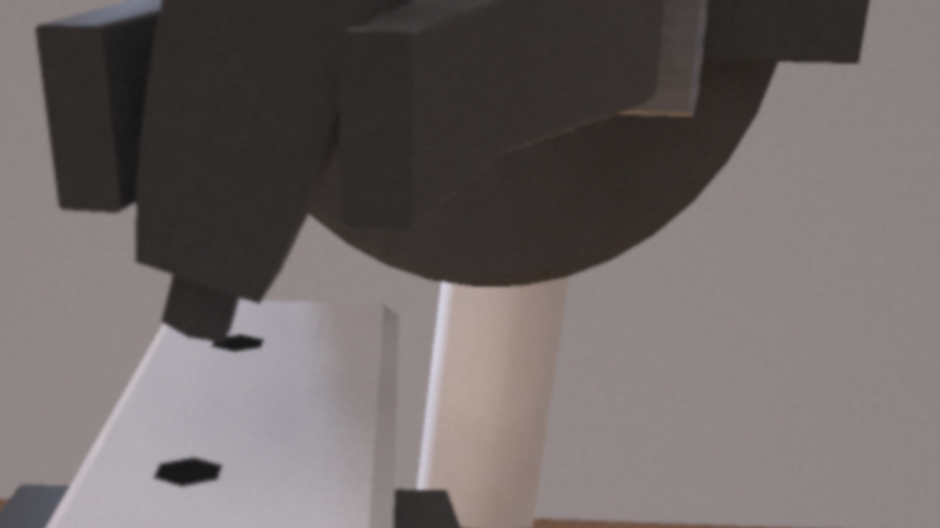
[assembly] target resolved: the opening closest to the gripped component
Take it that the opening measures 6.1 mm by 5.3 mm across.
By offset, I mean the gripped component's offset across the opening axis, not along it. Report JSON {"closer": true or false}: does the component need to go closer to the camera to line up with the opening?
{"closer": false}
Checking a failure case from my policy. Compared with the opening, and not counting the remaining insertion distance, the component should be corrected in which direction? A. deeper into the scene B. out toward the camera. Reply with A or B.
A
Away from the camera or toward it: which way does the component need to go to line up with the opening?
away
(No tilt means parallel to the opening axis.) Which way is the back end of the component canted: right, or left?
It's canted right.
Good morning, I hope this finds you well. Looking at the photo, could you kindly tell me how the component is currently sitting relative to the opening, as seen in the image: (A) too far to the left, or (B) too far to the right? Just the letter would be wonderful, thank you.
B
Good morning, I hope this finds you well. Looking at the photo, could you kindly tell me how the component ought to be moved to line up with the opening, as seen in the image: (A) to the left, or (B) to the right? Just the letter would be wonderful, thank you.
A
